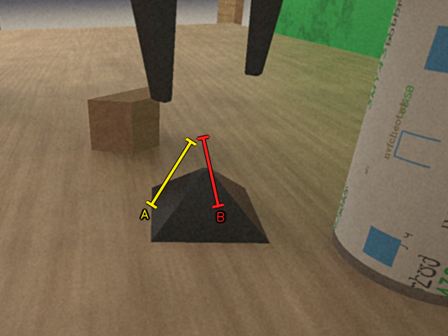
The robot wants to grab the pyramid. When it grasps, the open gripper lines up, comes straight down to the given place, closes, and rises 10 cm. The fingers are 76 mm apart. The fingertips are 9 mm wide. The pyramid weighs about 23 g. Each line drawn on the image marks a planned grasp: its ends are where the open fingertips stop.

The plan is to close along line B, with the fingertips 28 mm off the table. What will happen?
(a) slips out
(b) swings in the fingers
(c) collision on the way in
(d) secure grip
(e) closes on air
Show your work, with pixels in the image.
Open fingertips: (218, 205) and (203, 137)
Way in: clear.
Between the pads: nothing. They close 3 mm short of it.
Answer: e
